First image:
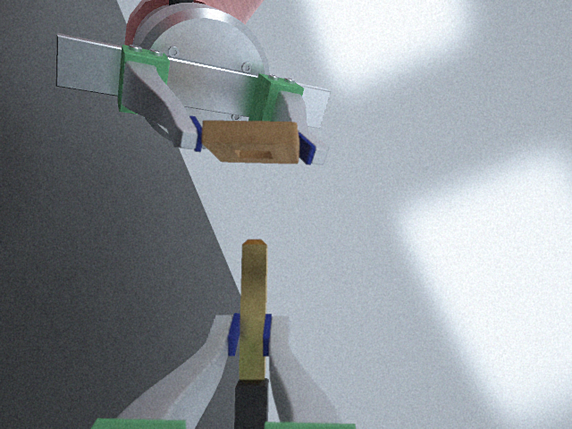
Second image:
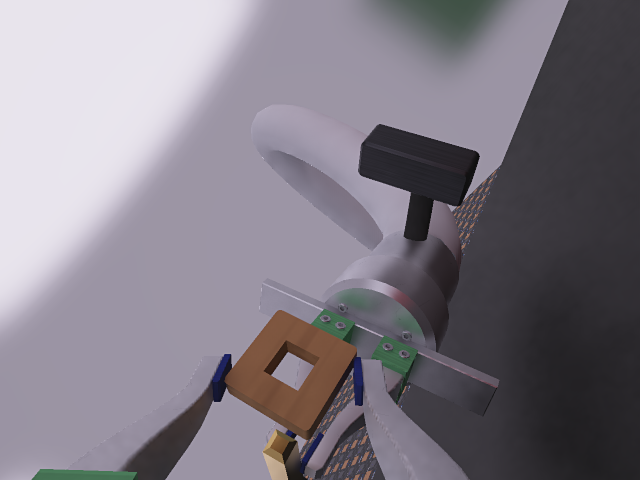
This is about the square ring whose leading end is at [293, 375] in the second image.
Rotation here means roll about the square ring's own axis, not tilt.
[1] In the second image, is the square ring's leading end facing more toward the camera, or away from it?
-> Away

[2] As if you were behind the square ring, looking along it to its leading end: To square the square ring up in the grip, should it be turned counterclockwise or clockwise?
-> Counterclockwise
